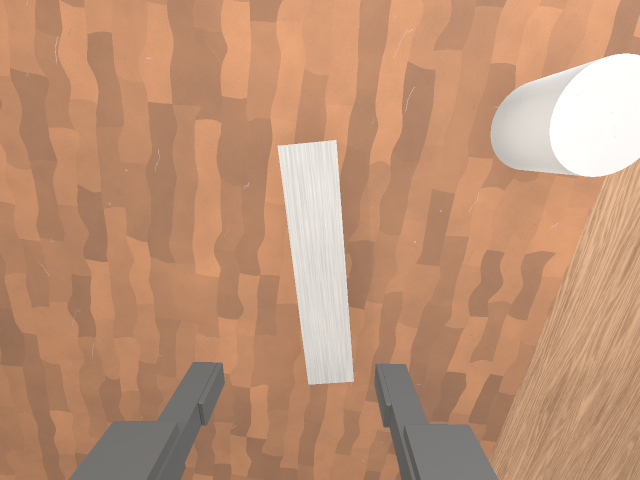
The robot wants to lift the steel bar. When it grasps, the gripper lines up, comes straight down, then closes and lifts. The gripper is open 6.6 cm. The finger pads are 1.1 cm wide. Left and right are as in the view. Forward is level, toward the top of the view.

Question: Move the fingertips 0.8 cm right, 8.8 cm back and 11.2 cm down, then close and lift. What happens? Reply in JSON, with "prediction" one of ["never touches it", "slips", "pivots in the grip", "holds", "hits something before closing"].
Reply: {"prediction": "pivots in the grip"}

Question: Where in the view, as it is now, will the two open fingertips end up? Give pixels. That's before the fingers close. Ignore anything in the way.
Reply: [283, 361] and [356, 362]

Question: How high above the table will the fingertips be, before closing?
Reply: 0.8 cm
